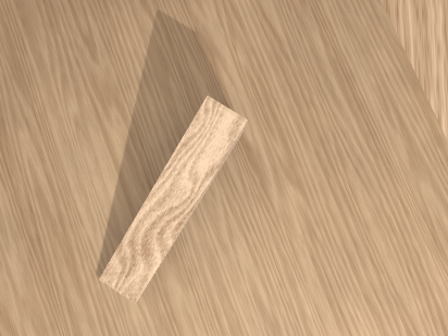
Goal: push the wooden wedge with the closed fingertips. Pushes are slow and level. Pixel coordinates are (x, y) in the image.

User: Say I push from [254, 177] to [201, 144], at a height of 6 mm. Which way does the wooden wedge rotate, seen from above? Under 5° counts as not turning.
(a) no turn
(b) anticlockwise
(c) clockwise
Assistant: b
